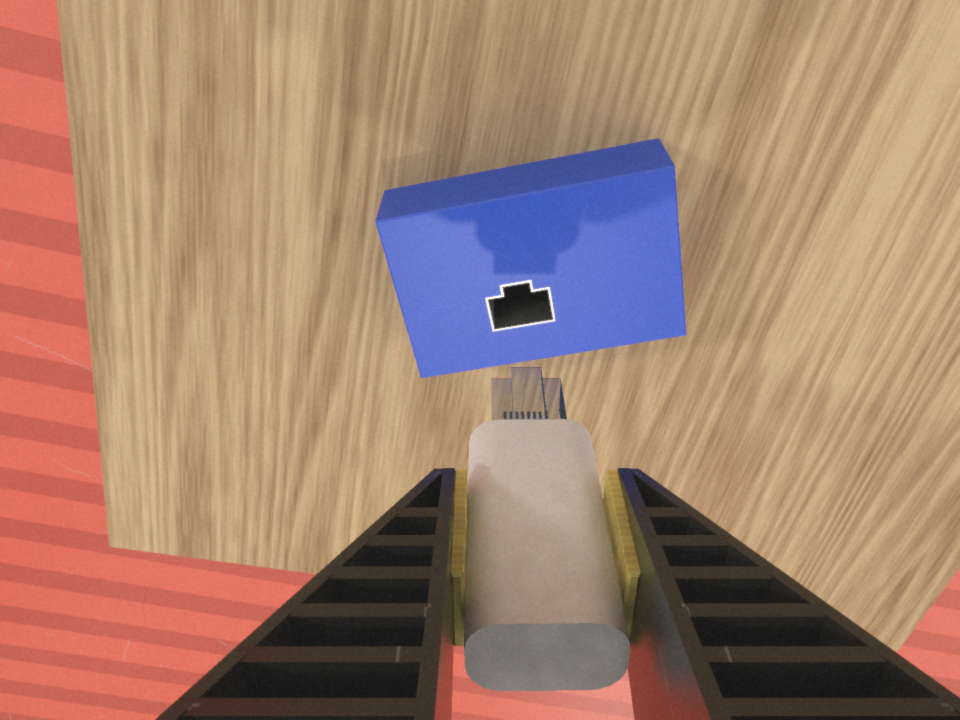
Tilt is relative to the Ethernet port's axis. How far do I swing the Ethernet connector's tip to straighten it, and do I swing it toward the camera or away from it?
2°, toward the camera
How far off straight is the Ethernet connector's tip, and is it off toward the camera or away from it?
2°, away from the camera
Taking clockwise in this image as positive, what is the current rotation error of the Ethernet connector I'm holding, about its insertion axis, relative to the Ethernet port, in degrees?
+11°
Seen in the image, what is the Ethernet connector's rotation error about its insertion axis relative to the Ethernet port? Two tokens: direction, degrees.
clockwise 11
